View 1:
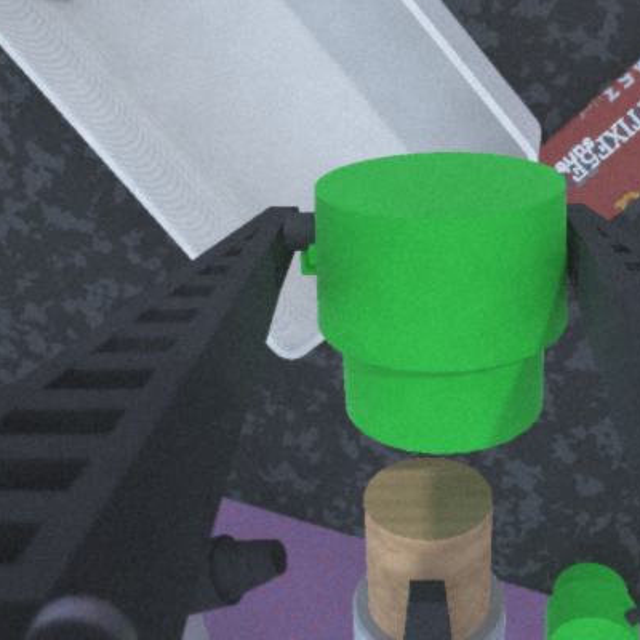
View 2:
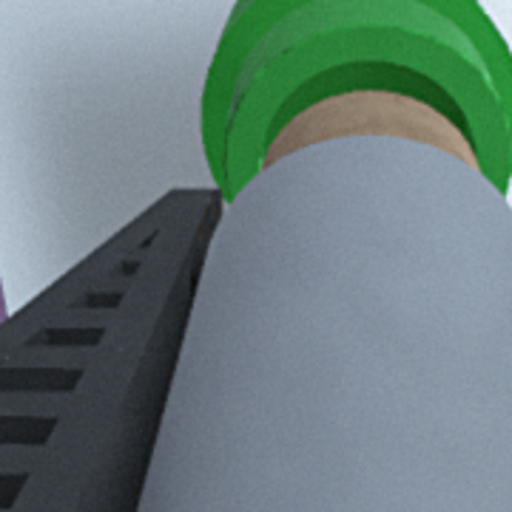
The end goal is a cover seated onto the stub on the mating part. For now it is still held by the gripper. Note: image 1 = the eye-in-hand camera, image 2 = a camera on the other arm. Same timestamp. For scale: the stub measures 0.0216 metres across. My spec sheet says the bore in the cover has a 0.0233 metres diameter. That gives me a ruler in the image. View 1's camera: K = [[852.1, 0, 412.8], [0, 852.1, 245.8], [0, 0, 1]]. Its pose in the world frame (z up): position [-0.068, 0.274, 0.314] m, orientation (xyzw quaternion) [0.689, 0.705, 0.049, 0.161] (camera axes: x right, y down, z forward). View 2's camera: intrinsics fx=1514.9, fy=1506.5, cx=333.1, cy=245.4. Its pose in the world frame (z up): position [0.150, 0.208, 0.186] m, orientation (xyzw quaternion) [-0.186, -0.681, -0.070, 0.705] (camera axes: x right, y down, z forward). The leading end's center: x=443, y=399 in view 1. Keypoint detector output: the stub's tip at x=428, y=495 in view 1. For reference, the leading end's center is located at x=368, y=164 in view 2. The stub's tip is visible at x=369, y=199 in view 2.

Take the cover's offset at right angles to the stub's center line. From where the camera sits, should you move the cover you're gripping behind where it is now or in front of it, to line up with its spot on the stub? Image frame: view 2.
In front
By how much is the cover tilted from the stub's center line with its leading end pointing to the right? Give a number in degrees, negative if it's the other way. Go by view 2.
3
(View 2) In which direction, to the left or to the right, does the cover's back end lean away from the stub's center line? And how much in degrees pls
Left, 3°
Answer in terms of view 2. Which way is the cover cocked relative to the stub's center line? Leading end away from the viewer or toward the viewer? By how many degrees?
Away, 1°
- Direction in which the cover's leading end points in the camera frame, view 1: [0.03, 0.94, 0.33]
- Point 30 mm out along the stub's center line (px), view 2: x=369, y=111
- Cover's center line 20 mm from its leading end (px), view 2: x=361, y=109
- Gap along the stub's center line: 18.7 mm
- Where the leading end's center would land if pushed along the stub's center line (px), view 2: x=368, y=226
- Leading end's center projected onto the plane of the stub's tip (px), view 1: x=444, y=495
